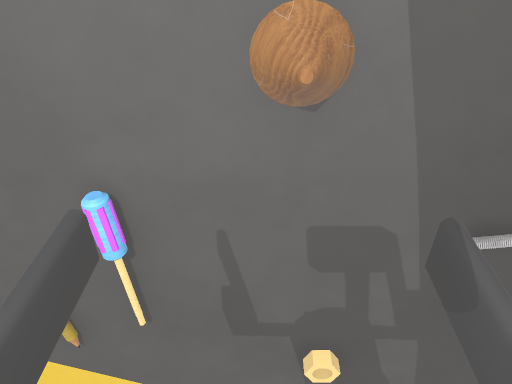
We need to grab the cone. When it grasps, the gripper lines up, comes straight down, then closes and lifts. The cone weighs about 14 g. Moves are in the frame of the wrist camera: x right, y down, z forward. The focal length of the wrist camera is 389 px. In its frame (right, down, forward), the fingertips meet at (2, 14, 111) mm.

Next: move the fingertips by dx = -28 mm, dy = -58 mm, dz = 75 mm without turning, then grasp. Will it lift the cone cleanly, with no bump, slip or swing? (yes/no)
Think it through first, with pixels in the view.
Open fingertips: (101, 97) and (302, 100)
Their height above the table: 16 mm
Way in: a finger hits the cone at (310, 86).
Answer: no
